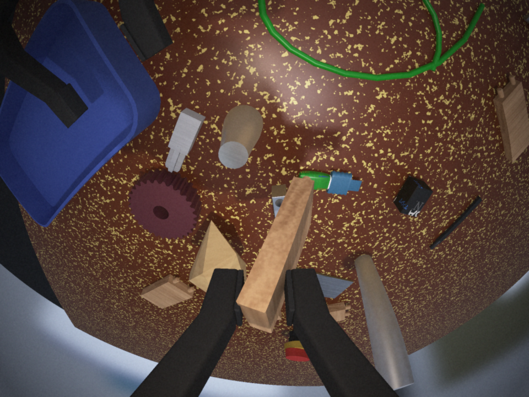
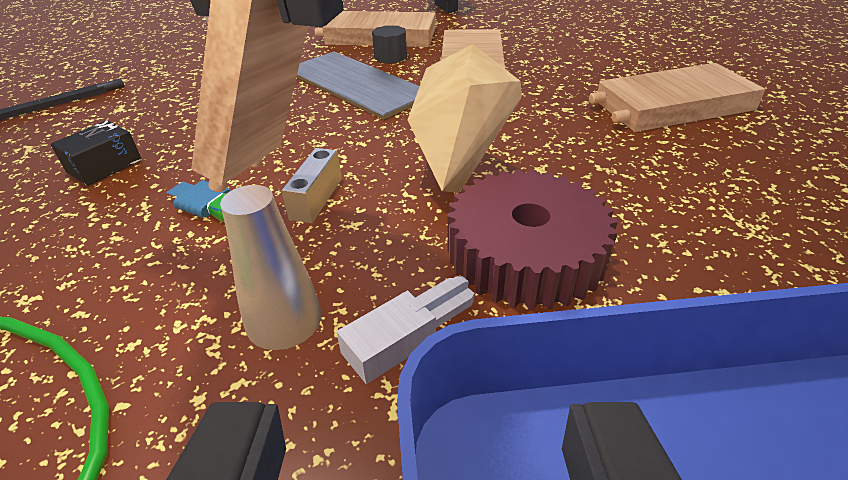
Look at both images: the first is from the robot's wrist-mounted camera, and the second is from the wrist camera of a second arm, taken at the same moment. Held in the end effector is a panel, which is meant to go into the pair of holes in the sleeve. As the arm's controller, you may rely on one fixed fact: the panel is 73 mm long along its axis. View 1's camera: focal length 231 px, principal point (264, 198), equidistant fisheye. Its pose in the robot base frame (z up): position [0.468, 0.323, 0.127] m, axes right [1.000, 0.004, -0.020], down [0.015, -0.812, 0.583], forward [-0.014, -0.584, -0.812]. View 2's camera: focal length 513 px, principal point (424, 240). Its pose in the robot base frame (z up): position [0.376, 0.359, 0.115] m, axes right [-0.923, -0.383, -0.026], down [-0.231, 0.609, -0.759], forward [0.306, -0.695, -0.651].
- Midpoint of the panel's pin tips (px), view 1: (306, 193)
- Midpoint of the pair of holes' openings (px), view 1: (281, 215)
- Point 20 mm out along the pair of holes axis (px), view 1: (282, 237)
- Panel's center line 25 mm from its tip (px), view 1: (293, 227)
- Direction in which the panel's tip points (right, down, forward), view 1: [0.36, -0.67, 0.64]
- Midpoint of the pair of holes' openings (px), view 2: (310, 168)
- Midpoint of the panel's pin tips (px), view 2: (236, 175)
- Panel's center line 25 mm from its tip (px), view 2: (247, 109)
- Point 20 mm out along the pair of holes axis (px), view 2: (300, 118)
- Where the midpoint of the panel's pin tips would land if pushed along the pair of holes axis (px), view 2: (242, 197)
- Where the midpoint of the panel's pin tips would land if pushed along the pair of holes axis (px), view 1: (304, 184)

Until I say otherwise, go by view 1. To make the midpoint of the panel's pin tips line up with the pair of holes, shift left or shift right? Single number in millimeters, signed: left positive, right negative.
+16.4

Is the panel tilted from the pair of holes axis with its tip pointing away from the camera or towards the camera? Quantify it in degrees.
7° towards

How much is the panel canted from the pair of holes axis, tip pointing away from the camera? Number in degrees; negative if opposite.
-7

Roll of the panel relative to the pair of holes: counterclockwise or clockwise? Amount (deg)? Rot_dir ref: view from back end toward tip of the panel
5° clockwise

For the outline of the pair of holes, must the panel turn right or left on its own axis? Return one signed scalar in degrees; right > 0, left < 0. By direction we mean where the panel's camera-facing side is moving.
-5

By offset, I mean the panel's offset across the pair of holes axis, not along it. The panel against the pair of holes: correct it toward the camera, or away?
away

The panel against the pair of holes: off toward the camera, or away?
toward the camera

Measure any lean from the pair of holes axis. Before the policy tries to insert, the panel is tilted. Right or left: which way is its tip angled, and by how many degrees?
Right, 22 degrees

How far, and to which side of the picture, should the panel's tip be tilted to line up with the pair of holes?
22° to the left

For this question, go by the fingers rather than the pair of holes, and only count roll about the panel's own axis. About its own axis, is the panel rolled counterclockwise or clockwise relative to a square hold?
Counterclockwise
